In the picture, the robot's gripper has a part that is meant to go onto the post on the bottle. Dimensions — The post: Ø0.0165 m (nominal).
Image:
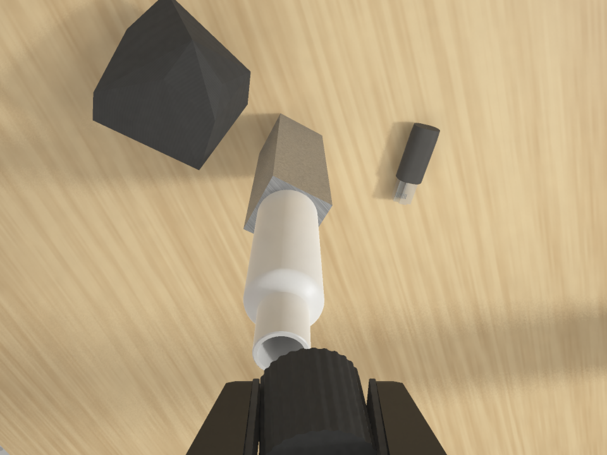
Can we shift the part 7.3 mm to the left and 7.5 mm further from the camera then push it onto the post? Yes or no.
No. Swing the part's tail end 4° to the left, pivoting on its leading end. Then make that move, and slide it straight on.
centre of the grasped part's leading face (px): (309, 385)
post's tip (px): (281, 354)
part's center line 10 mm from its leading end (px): (313, 420)
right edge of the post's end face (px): (310, 354)
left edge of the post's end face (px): (252, 354)
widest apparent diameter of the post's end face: 59 px
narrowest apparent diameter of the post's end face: 44 px
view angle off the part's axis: 48°
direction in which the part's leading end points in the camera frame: [-0.08, -0.49, 0.87]
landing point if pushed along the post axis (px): (308, 334)
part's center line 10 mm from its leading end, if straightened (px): (310, 420)
